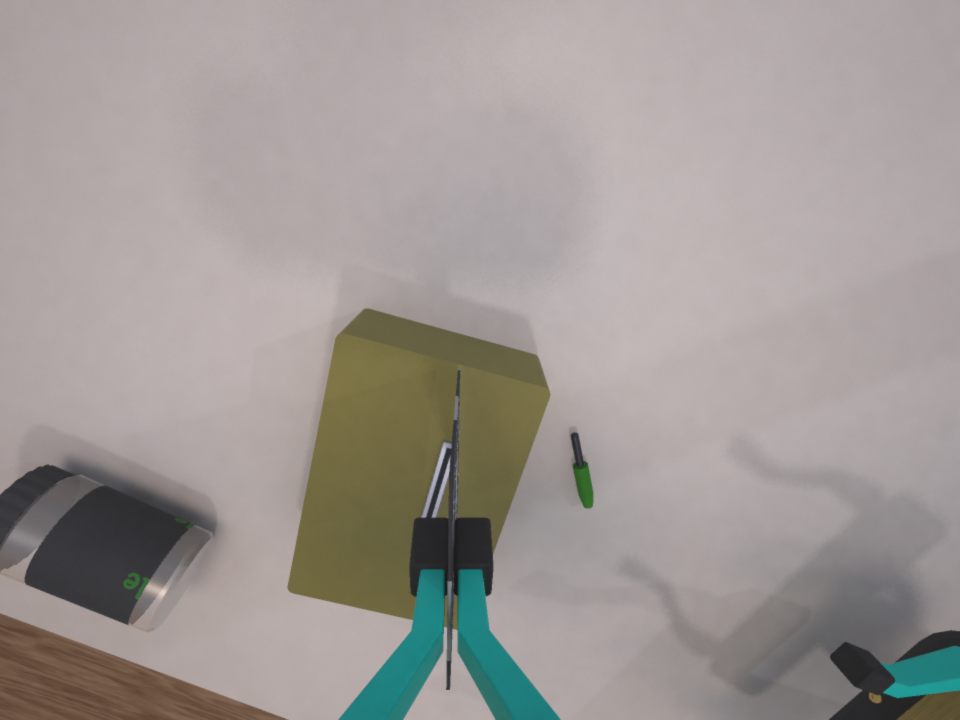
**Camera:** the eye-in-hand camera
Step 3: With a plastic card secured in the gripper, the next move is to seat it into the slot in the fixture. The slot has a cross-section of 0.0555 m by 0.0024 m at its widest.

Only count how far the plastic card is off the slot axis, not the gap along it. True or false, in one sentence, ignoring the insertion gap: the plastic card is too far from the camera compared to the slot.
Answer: False, it is not too far from the camera.
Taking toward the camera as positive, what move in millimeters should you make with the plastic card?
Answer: -37.4 mm
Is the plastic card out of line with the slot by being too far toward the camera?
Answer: Yes
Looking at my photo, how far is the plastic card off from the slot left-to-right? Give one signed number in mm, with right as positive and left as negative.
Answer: +6.5 mm
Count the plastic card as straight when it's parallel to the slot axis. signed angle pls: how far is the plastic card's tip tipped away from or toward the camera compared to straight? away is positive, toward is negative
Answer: +5.8°
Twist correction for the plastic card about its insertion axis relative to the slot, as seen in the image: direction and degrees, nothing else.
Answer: clockwise 14.3°
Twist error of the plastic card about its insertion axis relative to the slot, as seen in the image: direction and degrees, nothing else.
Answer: counterclockwise 14.3°
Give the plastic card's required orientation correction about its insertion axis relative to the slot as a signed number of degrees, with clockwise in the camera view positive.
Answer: 14.3°
